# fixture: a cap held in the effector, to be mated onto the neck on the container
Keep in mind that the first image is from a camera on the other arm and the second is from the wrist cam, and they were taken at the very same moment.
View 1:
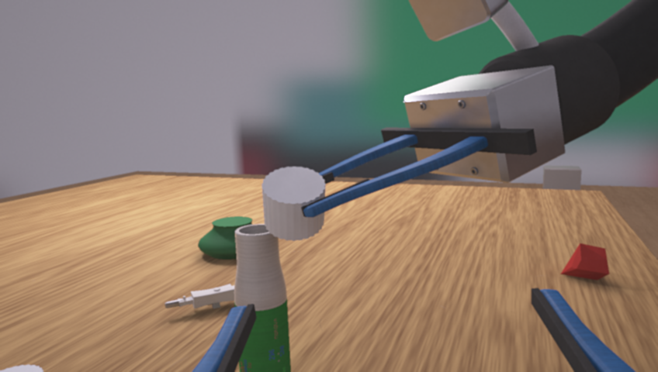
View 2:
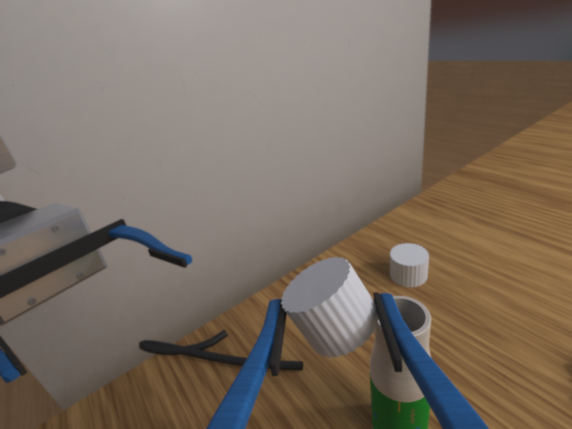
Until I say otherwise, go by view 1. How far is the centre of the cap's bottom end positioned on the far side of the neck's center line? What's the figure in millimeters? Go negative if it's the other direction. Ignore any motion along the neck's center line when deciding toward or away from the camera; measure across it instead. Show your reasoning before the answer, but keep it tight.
View 1: lower end at [294, 220], neck at [256, 229]
View 2: lower end at [344, 325], neck at [401, 314]
Let g be the gap along the axis, d the offset away from view 1's camera, and s the offset to the right in view 1
s ≈ 21.1 mm
In view 1 it looks 3.3 mm out along the axis: 0.97 g + 0.26 d - 0.01 s = 3.3
In view 2 it looks -22.8 mm across the axis (right is positive): 0.99 d - 0.13 s = -22.8
Solving: g = 9.0 mm, d = -20.3 mm
Answer: -20.3
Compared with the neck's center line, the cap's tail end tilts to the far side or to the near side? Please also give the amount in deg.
Near side, 26°
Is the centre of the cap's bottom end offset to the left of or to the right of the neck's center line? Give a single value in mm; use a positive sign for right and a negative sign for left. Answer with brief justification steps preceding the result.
Lower end at [294, 220], neck at [256, 229]
Gap along the axis ≈ 9.1 mm
Pushed straight on, it lands at [295, 236]
Its miss has a component of 38.1 px right
Scale that way ≈ 1.8 px/mm
Offset = 38.1 / 1.8 = 21.2 mm
Answer: 21.2
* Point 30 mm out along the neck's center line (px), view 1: [253, 178]
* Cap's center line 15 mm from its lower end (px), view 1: [294, 198]
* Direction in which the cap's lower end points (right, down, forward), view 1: [-0.03, 0.81, 0.59]
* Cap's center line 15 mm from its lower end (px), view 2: [326, 299]
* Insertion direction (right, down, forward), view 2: [0.15, 0.85, 0.50]
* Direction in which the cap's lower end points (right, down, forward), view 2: [0.54, 0.80, 0.26]
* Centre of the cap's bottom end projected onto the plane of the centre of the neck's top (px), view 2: [345, 340]
